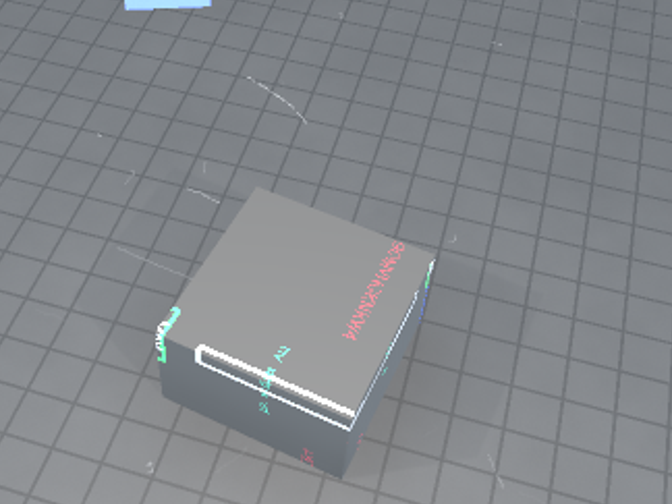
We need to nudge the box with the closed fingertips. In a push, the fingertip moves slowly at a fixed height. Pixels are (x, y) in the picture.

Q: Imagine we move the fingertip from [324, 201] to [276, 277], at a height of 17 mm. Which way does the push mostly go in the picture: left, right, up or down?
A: down

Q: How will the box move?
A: It slides, and turns counterclockwise by about 20° (seen from above).
